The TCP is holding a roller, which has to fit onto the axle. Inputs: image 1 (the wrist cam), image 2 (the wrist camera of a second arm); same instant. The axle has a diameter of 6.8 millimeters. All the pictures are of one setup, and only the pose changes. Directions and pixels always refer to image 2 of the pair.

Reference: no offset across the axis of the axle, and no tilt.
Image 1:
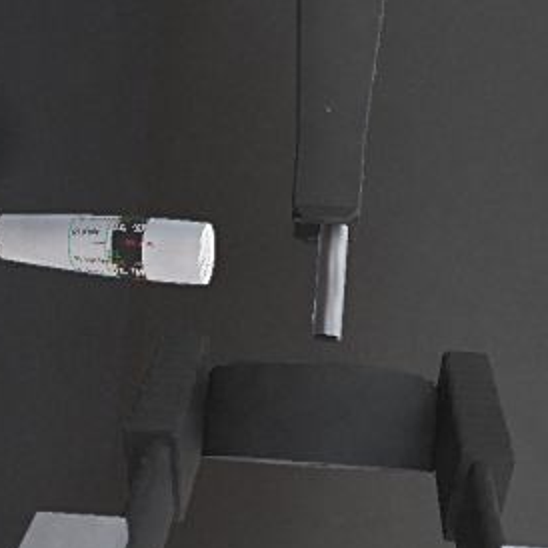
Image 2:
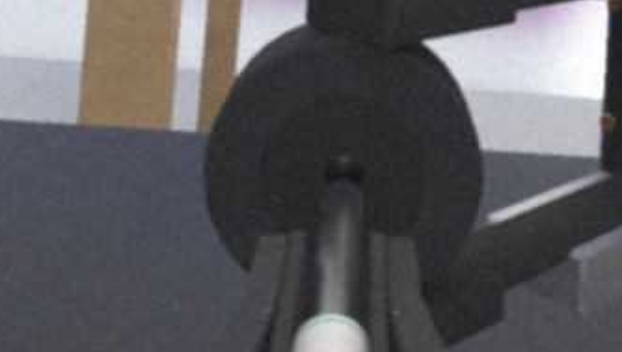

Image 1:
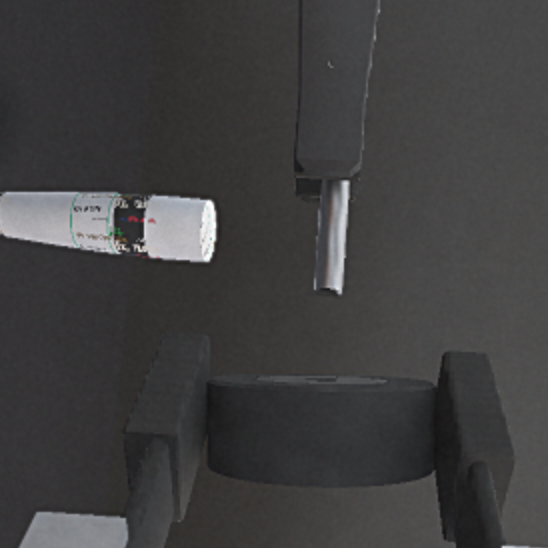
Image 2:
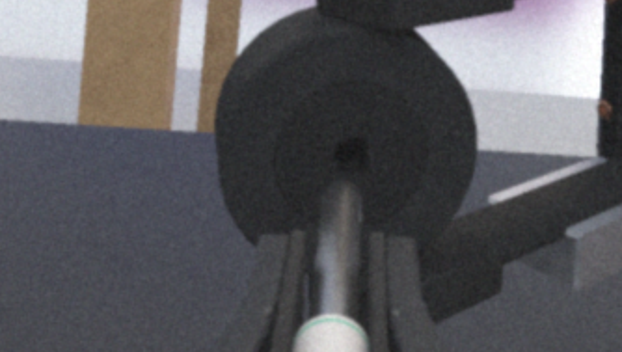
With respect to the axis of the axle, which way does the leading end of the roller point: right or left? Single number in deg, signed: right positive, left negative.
11.2
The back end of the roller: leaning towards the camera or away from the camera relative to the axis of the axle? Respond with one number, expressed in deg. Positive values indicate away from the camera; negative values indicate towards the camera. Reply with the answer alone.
-2.4
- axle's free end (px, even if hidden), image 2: (342, 197)
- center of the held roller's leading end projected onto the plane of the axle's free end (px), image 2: (349, 197)
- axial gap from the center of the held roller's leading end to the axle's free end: 20.5 mm

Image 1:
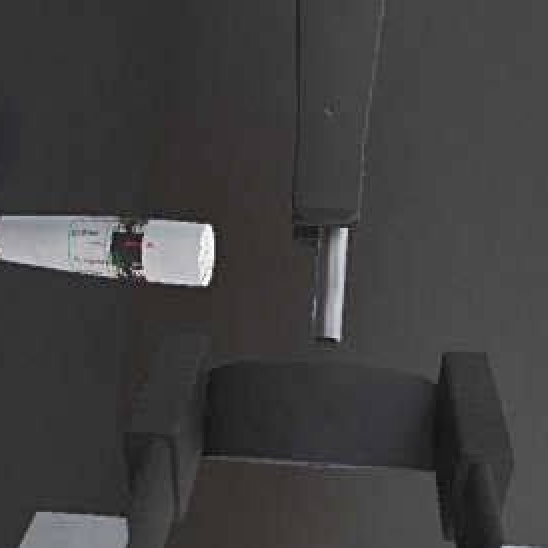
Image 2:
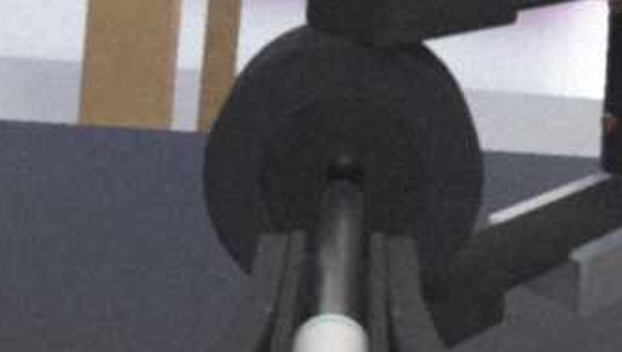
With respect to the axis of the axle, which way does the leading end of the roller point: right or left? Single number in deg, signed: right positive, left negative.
0.0
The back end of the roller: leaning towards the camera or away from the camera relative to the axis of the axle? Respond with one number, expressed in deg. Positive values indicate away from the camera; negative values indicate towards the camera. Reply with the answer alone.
-0.2
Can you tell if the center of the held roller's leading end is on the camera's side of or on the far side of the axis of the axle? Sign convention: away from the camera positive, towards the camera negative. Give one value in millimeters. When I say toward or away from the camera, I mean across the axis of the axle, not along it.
0.0
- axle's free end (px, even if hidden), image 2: (342, 197)
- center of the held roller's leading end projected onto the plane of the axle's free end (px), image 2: (342, 197)
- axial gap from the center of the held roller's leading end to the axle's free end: 8.7 mm
